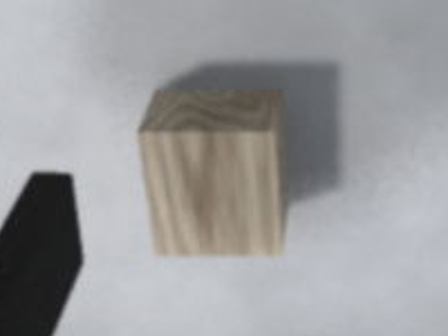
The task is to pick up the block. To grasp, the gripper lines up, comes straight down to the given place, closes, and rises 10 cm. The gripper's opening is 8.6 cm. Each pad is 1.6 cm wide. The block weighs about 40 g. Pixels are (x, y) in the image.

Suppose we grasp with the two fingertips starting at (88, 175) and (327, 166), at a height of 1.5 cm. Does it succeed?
Yes.
